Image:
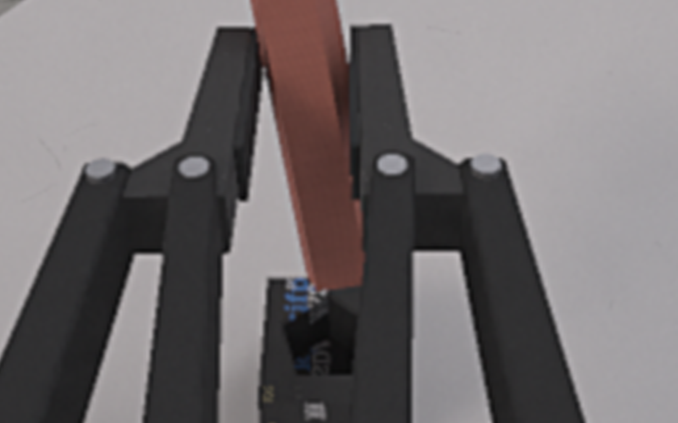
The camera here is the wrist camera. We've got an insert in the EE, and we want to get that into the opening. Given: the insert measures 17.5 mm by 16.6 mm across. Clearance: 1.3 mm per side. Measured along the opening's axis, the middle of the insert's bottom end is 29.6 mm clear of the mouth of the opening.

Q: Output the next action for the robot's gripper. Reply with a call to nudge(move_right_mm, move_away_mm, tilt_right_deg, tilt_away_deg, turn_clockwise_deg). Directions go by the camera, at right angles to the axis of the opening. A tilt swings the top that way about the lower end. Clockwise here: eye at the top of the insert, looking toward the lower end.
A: nudge(-5.2, 0.9, 7, -36, 1)
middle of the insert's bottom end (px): [345, 271]
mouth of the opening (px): [325, 336]
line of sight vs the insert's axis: 67 degrees
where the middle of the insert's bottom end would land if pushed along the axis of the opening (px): [348, 338]
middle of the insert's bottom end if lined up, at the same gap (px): [320, 269]
